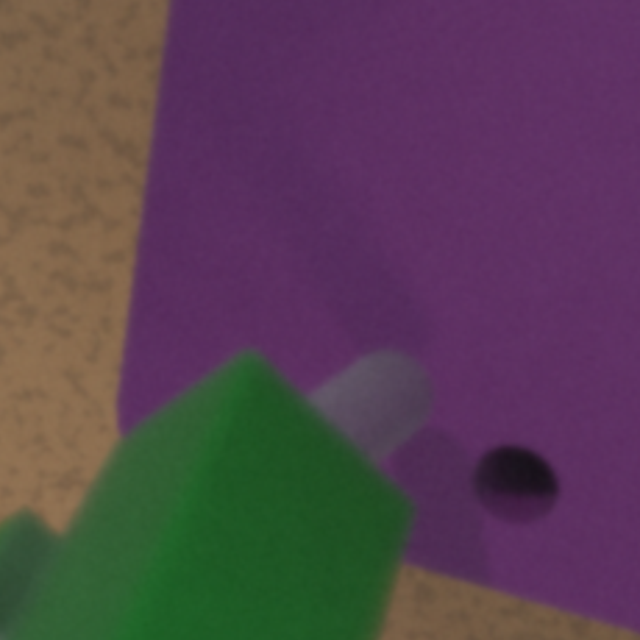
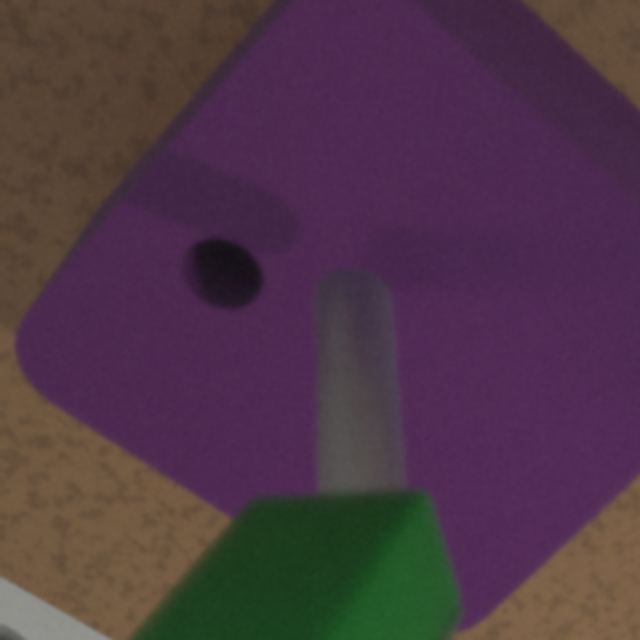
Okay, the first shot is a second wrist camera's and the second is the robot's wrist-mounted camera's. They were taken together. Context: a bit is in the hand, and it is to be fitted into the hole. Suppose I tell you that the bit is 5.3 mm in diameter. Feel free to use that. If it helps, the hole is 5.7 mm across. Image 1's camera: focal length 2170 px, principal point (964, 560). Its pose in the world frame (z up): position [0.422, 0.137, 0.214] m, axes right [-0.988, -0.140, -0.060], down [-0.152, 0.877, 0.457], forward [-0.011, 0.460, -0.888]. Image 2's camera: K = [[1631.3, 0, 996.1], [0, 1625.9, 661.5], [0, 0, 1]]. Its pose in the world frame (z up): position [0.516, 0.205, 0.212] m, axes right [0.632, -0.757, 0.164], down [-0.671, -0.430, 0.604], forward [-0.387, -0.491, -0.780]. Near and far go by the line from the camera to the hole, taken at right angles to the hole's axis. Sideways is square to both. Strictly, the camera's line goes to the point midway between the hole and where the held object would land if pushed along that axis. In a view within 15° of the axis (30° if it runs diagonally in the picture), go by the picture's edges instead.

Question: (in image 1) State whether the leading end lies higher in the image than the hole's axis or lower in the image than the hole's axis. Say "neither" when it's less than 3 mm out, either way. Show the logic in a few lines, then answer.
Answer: Leading end at (393, 391), hole at (515, 485)
Gap along the axis ≈ 5.5 mm
Pushed straight in, it lands at (418, 358)
Its miss has a component of 125.9 px toward the top of the picture
Scale that way ≈ 14.38 px/mm
Offset = 125.9 / 14.38 = 8.8 mm
Answer: higher
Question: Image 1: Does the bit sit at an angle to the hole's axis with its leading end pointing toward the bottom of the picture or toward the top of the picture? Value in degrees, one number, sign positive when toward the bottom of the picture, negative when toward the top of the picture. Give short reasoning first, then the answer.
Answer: Leading end at (393, 391)
10 mm back along its center line: (343, 430)
If it were straight, that would be at (341, 459)
The difference has a component of 28.0 px toward the top of the picture
At about 16.21 px/mm, that's 28.0 / 16.21 = 1.7 mm
Its back end leans asin(1.7 / 10) = 10° that way, so its leading end points toward the bottom of the picture
Answer: 10
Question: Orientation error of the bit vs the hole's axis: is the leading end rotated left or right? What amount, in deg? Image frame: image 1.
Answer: left, 2°
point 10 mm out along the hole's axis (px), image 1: (475, 554)
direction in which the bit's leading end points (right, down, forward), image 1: [0.03, -0.30, 0.95]
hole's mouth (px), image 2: (222, 274)
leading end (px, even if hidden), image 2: (353, 296)
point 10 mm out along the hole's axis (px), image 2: (193, 333)
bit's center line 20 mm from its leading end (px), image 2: (360, 453)
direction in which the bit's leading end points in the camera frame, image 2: [-0.29, -0.67, 0.68]
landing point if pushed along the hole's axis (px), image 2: (363, 265)
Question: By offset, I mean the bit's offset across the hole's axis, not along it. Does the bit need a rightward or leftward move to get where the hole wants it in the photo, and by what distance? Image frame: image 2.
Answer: Leftward, 8.7 mm
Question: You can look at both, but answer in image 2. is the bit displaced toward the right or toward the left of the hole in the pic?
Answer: toward the right
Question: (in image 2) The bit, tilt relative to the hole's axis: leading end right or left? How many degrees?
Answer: left, 10°
